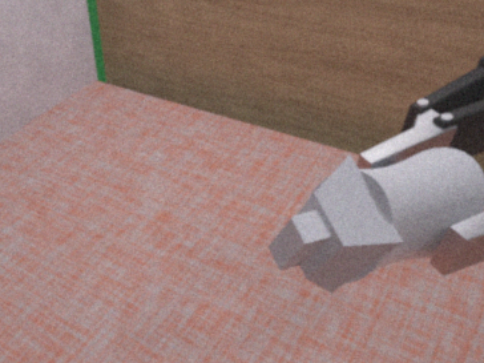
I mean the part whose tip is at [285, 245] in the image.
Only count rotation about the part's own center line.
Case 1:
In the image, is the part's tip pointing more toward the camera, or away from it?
Toward
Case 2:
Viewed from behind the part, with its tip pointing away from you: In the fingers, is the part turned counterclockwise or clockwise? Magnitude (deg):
Counterclockwise, 18°
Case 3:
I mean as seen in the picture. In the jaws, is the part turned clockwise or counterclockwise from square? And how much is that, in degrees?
Clockwise, 18°
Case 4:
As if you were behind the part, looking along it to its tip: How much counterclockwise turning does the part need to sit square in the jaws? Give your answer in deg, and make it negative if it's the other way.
-18
